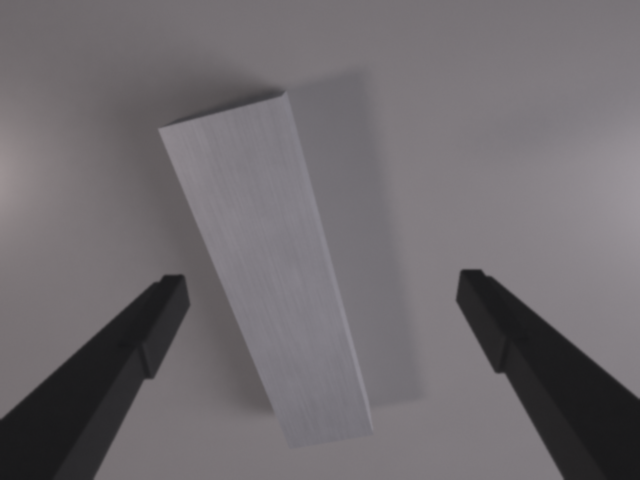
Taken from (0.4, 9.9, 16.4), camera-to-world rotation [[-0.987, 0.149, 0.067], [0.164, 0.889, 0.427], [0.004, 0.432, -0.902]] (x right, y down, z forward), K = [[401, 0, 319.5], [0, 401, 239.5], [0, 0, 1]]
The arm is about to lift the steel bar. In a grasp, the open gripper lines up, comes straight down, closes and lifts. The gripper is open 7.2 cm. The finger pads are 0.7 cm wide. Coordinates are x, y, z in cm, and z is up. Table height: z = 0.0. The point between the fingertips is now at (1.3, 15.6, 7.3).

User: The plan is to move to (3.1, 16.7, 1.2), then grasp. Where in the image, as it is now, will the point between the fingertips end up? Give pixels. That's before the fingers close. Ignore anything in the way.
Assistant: (281, 238)

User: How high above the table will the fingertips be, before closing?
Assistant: 1.2 cm

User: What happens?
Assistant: It swings in the fingers, since they grip too far from its center of mass.
